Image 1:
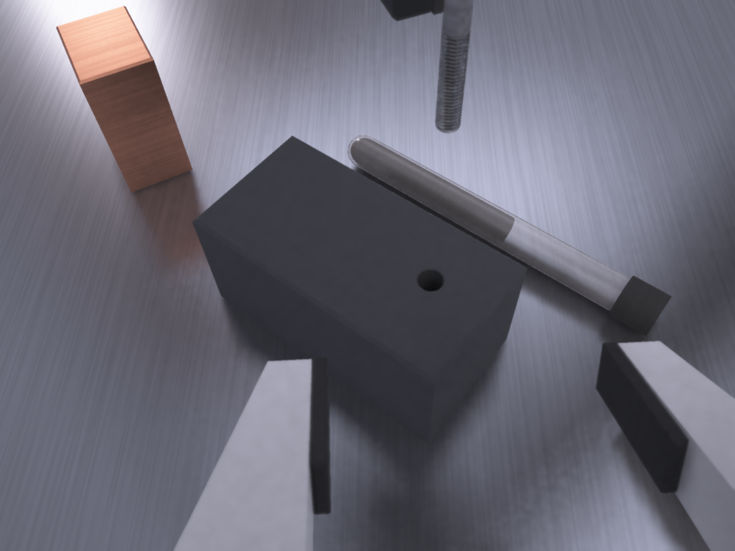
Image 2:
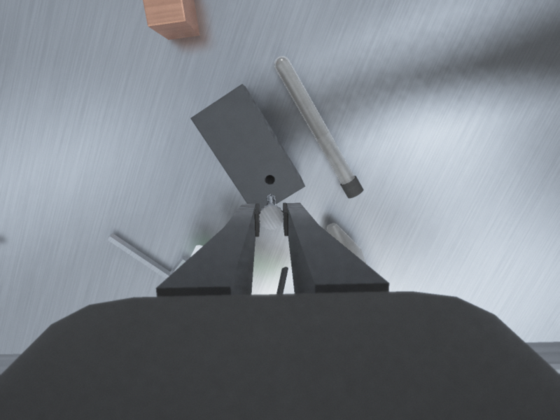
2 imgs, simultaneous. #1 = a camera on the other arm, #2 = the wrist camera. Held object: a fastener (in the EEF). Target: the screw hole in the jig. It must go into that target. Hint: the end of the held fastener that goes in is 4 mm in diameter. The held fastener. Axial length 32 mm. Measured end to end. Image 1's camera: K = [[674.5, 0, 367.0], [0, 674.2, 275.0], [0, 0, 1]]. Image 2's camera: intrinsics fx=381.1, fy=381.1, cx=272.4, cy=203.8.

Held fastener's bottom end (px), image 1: (447, 125)
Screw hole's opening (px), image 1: (430, 279)
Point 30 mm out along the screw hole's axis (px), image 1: (439, 182)
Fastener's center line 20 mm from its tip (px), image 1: (457, 10)
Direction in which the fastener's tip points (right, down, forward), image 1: [0.03, 0.56, 0.83]
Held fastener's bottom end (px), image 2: (271, 198)
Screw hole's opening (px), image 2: (269, 179)
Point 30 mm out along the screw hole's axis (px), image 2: (270, 191)
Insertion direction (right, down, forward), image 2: [-0.01, -0.25, 0.97]
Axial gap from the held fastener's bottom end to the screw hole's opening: 43.4 mm
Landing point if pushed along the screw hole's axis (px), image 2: (270, 180)
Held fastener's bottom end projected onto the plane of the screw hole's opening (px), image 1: (433, 280)
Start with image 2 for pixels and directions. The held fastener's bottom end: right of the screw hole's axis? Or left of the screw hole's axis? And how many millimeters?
Right, 0.4 mm
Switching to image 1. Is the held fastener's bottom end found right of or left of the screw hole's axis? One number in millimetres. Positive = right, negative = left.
0.6
